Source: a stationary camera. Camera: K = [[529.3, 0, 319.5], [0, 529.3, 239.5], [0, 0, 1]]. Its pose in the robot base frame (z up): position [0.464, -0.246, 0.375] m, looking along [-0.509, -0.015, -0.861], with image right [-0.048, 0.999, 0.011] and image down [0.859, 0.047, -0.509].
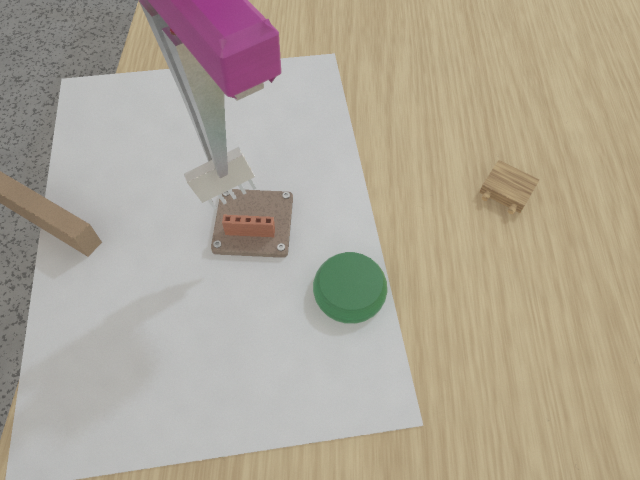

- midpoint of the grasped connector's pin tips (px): (234, 197)
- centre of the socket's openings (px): (247, 219)
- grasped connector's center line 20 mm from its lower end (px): (224, 181)
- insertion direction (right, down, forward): [-0.01, 0.51, 0.86]
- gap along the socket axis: 32.0 mm
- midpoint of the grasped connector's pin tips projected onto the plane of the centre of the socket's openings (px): (240, 221)
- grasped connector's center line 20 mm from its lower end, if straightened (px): (231, 181)
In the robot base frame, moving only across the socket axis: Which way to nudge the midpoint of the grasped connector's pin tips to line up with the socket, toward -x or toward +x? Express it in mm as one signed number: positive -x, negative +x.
2.1
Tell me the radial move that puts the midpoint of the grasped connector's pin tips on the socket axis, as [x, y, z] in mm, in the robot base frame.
[-2.1, 5.9, 0.0]
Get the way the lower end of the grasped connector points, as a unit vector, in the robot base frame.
[-0.01, 0.24, -0.97]
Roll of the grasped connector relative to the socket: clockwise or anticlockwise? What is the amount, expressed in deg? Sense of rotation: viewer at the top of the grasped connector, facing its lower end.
26° anticlockwise
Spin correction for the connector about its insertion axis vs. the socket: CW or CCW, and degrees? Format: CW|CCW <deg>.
CW 26
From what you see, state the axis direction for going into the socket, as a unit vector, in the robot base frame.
[0.00, 0.00, -1.00]
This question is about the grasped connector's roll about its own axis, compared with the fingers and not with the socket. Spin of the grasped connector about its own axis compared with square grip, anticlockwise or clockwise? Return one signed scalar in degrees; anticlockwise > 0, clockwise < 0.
-11
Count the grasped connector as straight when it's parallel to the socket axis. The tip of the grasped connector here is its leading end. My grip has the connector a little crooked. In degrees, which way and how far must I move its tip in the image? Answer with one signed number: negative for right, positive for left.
14°
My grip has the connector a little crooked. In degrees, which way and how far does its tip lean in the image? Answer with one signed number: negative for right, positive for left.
-14°
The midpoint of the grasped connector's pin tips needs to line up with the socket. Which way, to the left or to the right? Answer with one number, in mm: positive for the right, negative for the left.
6.3
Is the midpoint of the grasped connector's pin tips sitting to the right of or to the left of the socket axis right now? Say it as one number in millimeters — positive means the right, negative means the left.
-6.3
